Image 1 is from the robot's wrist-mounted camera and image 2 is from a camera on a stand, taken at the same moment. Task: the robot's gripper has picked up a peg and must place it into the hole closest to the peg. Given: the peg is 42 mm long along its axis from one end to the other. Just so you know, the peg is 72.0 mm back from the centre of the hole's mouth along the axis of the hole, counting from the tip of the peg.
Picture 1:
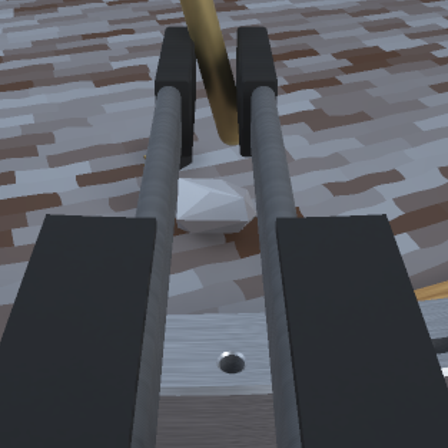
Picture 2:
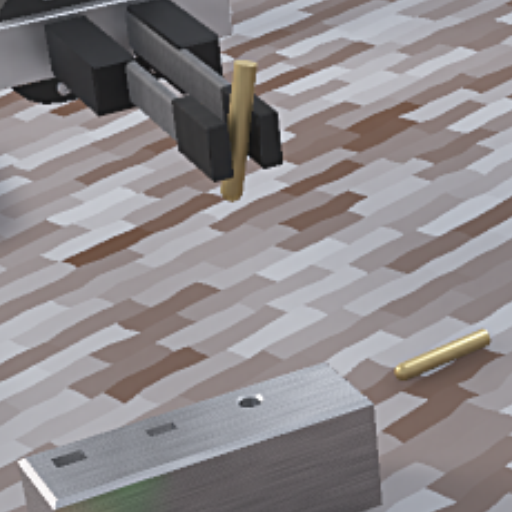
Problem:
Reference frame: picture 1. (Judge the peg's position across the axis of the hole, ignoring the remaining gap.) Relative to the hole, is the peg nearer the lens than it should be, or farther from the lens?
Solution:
Farther
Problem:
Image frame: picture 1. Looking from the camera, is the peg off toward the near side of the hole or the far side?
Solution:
Far side
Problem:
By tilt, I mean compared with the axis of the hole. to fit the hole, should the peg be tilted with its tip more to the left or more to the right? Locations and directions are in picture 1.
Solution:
left
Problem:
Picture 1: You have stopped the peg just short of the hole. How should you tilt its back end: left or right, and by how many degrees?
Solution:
Right, 14°
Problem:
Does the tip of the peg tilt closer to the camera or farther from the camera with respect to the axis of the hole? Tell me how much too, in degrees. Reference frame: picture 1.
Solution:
1° farther
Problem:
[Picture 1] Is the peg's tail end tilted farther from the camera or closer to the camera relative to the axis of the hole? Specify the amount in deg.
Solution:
1° closer
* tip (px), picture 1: (236, 143)
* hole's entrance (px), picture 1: (231, 362)
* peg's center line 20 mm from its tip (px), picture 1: (215, 67)
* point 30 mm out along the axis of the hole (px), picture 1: (233, 289)
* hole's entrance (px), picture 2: (249, 400)
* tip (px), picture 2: (230, 201)
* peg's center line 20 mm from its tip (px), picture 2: (237, 136)
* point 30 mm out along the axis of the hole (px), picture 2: (239, 318)
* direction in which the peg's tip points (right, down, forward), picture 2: [-0.14, 0.87, 0.46]
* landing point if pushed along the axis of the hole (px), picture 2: (255, 407)
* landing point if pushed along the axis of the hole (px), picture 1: (231, 349)
